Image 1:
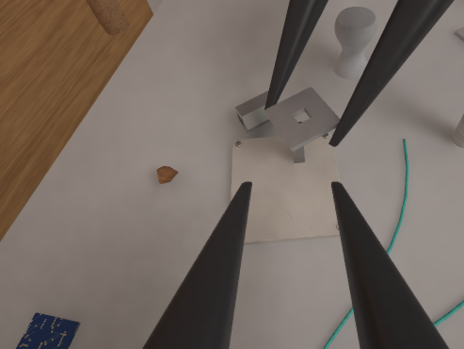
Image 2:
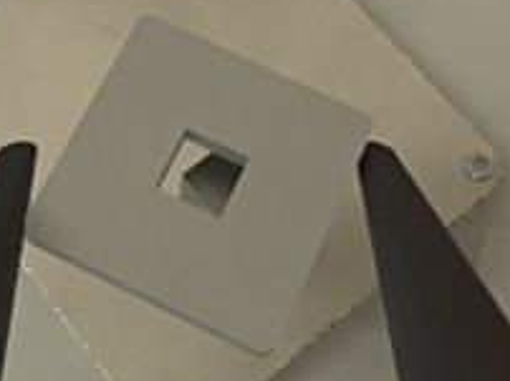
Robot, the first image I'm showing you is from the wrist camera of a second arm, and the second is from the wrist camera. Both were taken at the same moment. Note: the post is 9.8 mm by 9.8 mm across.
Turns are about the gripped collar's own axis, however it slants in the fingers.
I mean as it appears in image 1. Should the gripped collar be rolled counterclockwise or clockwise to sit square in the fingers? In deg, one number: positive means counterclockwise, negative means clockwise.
26

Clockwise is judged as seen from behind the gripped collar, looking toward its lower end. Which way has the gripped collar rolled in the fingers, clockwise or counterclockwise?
Clockwise
